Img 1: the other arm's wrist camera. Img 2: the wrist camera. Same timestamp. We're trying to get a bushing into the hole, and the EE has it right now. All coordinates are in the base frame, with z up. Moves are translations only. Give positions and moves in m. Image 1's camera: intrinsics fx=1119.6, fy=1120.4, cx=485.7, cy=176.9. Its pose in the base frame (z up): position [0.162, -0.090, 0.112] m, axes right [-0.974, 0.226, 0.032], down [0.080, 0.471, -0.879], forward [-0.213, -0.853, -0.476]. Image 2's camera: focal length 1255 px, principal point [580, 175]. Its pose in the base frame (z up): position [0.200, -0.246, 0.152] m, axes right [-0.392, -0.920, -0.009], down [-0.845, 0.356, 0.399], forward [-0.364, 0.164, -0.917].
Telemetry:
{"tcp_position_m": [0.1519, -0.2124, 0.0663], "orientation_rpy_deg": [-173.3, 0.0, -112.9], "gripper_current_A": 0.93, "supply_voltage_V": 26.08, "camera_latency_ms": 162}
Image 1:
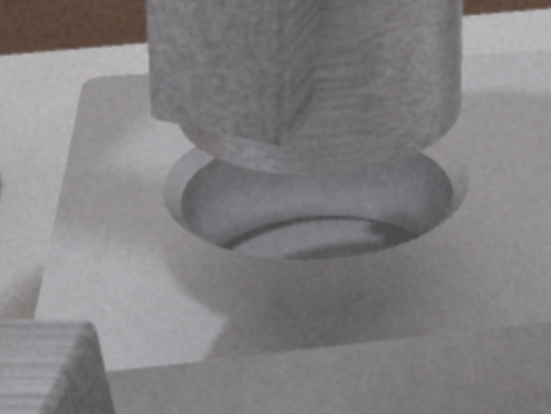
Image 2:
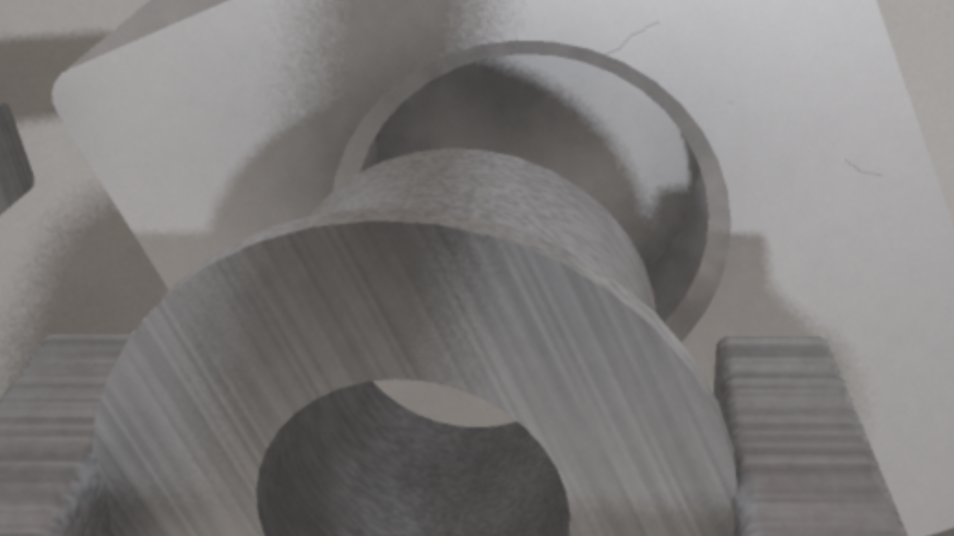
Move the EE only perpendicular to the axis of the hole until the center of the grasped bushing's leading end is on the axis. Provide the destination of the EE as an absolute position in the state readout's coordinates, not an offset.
[0.1522, -0.2180, 0.0663]

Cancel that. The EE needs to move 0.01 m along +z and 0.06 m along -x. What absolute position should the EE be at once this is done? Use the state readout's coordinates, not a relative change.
[0.0919, -0.2124, 0.0763]
